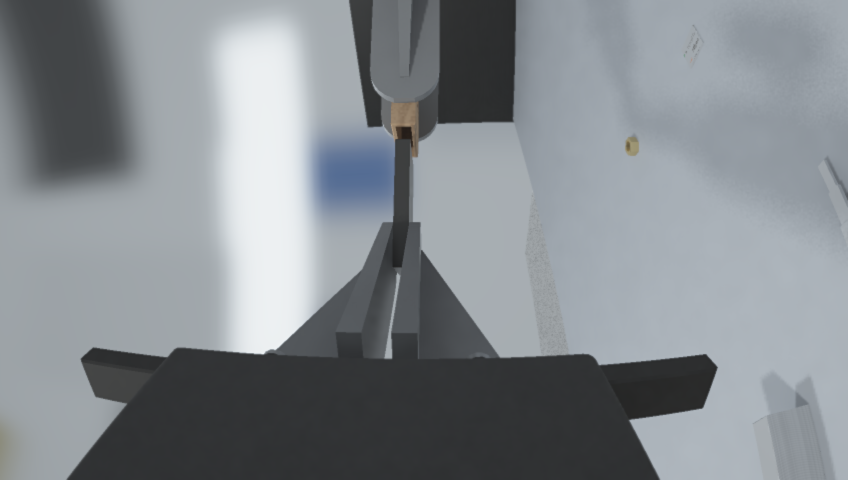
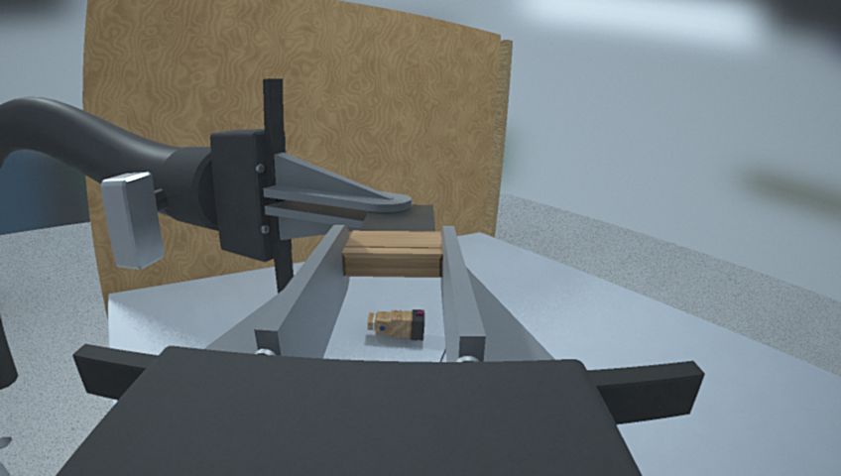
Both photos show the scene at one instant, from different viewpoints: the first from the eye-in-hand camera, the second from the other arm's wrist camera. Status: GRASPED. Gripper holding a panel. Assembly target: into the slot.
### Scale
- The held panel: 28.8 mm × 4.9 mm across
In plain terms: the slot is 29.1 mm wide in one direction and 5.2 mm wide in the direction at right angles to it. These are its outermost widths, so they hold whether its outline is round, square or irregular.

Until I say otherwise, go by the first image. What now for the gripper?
It's lined up and straight, so push it straight in.
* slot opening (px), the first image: (405, 142)
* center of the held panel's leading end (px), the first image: (405, 154)
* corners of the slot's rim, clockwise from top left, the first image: (395, 126), (411, 126), (414, 156), (401, 156)
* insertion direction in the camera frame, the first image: [0.00, -0.99, 0.16]
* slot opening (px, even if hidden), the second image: (396, 241)
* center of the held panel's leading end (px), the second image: (397, 237)
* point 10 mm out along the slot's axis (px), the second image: (398, 233)
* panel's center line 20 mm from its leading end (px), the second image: (399, 222)
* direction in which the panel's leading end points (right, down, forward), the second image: [-0.02, 0.32, -0.95]
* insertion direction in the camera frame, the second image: [-0.02, 0.31, -0.95]
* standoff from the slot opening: 4.5 mm
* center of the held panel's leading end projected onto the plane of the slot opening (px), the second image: (396, 241)
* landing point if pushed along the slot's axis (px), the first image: (405, 142)
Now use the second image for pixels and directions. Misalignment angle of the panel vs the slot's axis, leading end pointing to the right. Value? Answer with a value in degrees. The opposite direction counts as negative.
0
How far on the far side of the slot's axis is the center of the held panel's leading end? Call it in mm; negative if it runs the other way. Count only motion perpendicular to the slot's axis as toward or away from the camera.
-0.1
